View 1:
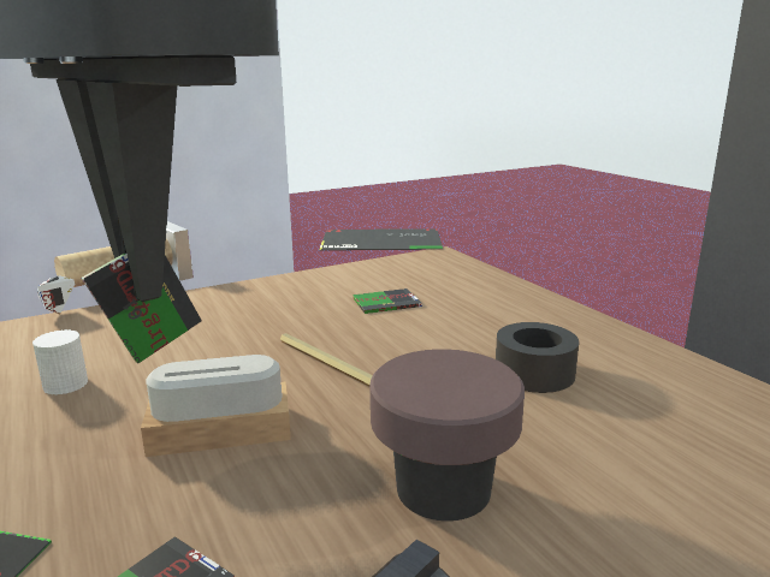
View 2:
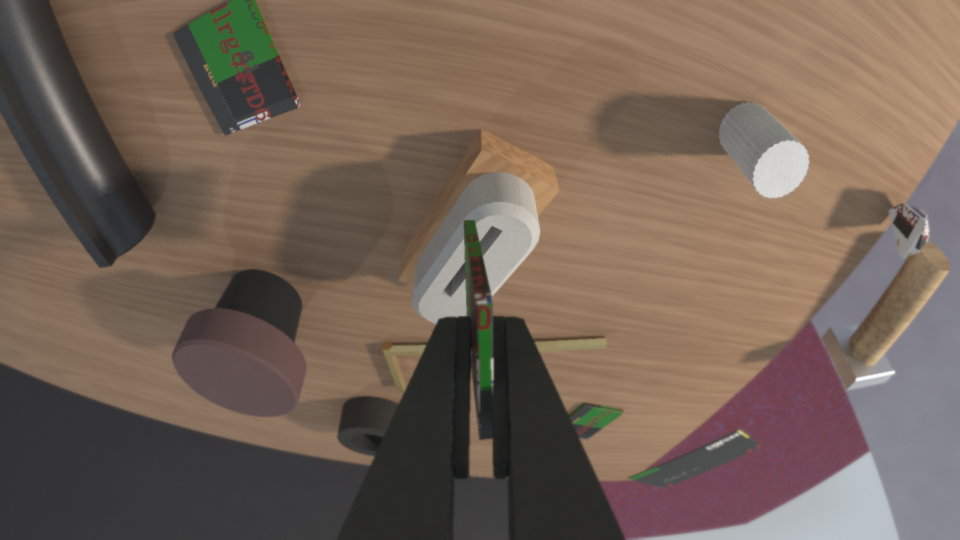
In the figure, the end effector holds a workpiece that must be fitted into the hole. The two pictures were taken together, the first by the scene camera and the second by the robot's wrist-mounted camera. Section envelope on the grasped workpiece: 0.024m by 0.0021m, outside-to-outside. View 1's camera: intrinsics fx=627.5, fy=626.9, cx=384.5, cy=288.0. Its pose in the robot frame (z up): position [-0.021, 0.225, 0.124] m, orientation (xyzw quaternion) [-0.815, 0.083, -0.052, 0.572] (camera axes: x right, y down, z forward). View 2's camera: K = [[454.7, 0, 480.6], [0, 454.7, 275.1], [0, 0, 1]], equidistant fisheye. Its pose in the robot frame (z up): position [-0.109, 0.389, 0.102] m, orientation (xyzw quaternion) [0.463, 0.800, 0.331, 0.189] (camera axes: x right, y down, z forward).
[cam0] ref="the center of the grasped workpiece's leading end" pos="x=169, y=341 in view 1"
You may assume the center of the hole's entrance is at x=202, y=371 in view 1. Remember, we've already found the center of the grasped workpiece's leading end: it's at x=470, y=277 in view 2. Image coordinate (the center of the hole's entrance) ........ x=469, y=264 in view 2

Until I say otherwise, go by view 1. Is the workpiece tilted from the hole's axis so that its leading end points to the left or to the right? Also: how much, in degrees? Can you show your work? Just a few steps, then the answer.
Leading end at x=169, y=341
30 mm back along its center line: x=122, y=262
If it were straight, that would be at x=157, y=252
The difference has a component of 35.9 px to the left
At about 3.53 px/mm, that's 35.9 / 3.53 = 10.2 mm
Its tail end leans asin(10.2 / 30) = 20° that way, so its leading end points to the right
Final answer: 20° right
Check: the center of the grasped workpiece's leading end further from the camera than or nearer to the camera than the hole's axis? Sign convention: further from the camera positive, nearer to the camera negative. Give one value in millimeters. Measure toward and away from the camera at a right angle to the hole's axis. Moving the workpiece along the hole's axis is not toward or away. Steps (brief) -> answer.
View 1: leading end at x=169, y=341, hole at x=202, y=371
View 2: leading end at x=470, y=277, hole at x=469, y=264
Let g be the gap along the axis, d the offset away from view 1's camera, and s the offset to the right in view 1
s ≈ -9.0 mm
In view 1 it looks 11.1 mm out along the axis: 0.9 g + 0.44 d + 0.01 s = 11.1
In view 2 it looks 0.2 mm across the axis (right is positive): 0.94 d - 0.34 s = 0.2
Solving: g = 13.9 mm, d = -3.0 mm
Final answer: -3.0
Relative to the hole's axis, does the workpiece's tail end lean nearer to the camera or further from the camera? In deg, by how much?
3° nearer
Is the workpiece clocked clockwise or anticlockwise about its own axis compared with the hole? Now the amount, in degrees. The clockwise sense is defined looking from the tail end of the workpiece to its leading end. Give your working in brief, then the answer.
Across its leading end, its midline runs from x=136, y=363 to x=201, y=320
Matched to the hole, that would run from x=134, y=355 to x=204, y=327
So it's rolled about 30° anticlockwise
Final answer: 30° anticlockwise
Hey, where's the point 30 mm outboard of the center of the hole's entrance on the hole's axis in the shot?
x=192, y=288
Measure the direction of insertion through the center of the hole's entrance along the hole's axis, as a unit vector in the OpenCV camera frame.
[0.01, 0.94, 0.34]
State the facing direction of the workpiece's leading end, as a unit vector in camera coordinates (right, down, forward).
[0.31, 0.83, 0.47]
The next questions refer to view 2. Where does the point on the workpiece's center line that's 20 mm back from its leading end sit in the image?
x=478, y=332
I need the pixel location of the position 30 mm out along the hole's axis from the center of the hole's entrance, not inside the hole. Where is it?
x=467, y=373
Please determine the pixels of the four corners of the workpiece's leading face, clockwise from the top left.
x=463, y=219, x=474, y=219, x=477, y=329, x=467, y=329
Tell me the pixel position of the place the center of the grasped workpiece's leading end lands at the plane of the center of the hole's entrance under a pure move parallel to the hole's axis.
x=471, y=232
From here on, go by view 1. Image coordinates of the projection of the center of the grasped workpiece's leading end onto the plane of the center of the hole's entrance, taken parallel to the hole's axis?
x=175, y=379
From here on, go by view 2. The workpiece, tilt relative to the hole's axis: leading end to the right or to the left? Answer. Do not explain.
left
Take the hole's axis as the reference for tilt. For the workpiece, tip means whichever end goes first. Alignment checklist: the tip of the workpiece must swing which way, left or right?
right
